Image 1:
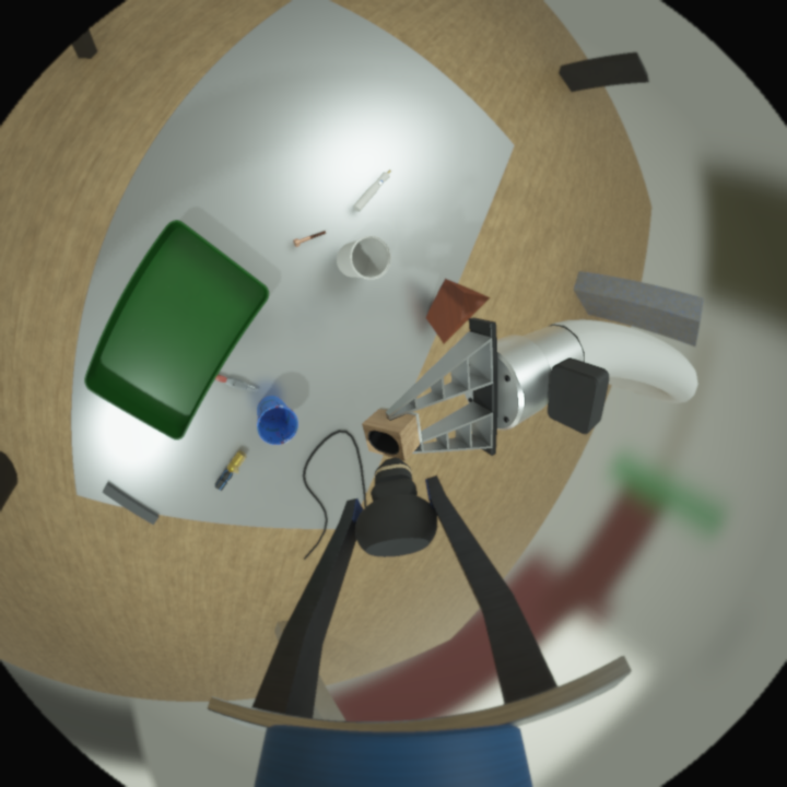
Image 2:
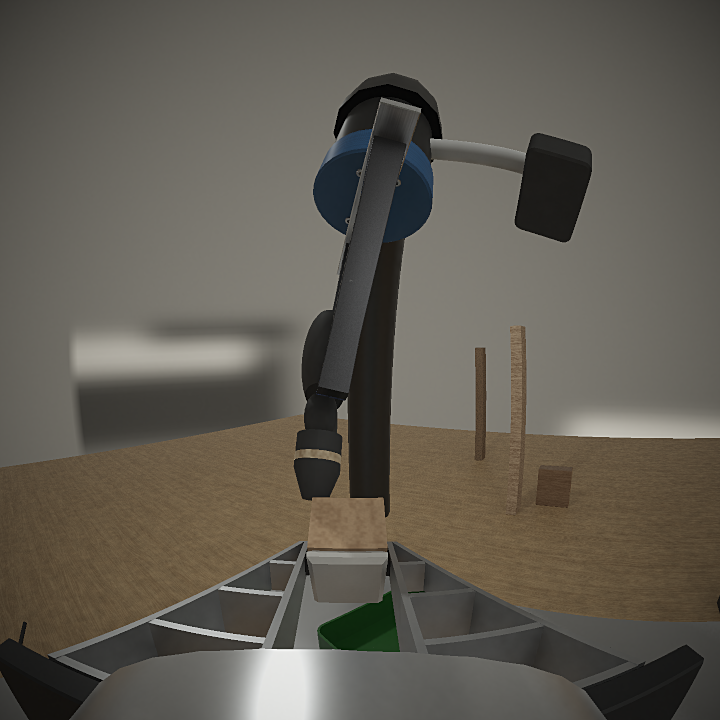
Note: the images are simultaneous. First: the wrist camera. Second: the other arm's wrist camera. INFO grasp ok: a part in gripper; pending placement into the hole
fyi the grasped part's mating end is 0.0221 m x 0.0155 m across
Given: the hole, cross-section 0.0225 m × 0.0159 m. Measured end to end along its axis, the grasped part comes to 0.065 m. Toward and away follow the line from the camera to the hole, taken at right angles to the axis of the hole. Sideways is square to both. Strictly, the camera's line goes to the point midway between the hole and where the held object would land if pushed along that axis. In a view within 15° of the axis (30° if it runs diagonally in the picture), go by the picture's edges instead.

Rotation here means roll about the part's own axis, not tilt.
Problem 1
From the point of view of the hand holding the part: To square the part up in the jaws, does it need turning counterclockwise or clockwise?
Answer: Counterclockwise
